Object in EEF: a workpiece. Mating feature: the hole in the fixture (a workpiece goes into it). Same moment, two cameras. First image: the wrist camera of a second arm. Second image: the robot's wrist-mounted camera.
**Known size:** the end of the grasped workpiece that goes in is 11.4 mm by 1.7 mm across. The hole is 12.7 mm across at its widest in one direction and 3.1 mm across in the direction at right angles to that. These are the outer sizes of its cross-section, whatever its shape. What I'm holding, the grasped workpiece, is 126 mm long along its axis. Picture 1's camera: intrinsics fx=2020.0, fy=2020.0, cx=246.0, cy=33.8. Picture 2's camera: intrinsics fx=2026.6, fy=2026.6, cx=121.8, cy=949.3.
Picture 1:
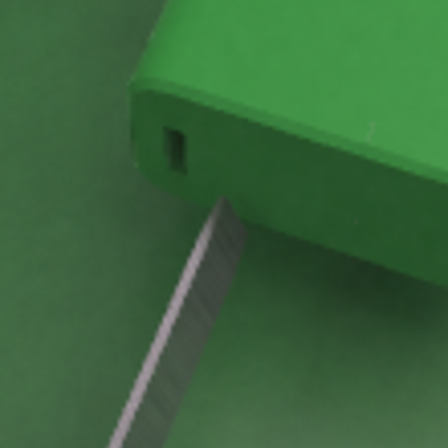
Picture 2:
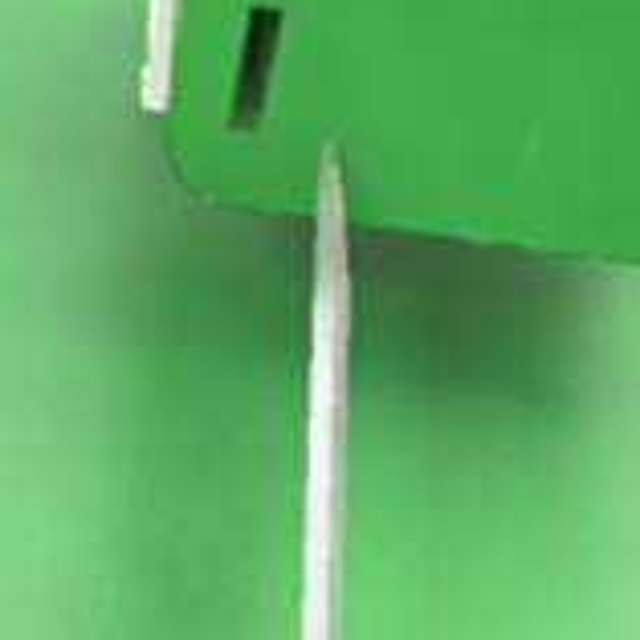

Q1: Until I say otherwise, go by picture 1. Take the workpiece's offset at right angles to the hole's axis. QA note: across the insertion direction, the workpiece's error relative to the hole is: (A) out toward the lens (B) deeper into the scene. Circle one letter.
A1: B
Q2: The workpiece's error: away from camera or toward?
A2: Away from the camera.
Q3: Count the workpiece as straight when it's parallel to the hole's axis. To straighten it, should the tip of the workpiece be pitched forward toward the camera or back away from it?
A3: The tip should be pitched back away from the camera.
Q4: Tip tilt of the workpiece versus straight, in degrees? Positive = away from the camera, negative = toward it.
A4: -1.5°
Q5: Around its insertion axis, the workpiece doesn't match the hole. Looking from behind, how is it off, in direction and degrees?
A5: Counter-clockwise by 17.5°
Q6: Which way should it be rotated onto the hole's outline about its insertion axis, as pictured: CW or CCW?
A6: CW
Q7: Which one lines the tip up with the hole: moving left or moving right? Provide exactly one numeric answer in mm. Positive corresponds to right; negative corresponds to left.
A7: -11.3
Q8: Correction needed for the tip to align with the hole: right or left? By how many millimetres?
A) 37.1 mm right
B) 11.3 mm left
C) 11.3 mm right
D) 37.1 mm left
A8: B
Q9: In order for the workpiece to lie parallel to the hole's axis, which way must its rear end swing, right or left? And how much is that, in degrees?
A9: right, 0.2 deg
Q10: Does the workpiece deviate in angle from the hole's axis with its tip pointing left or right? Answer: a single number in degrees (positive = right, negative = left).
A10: 0.2
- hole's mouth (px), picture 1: (175, 151)
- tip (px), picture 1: (234, 214)
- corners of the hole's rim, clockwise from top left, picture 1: (163, 126), (184, 133), (186, 175), (166, 168)
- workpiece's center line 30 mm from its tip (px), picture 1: (155, 400)
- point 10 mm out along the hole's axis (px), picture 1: (148, 211)
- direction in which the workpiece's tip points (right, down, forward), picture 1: [0.36, -0.81, 0.46]
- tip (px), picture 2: (335, 188)
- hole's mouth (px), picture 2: (254, 71)
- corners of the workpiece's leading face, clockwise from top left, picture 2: (325, 140), (334, 139), (345, 235), (336, 236)
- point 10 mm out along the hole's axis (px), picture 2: (252, 138)
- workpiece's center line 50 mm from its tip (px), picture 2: (324, 582)
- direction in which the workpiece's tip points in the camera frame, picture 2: [0.07, -0.85, 0.52]
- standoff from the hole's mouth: 1.8 mm
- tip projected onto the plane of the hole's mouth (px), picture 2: (335, 177)
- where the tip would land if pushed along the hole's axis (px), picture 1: (239, 203)
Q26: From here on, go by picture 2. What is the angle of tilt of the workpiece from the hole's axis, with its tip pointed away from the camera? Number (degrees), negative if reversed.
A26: -1.3
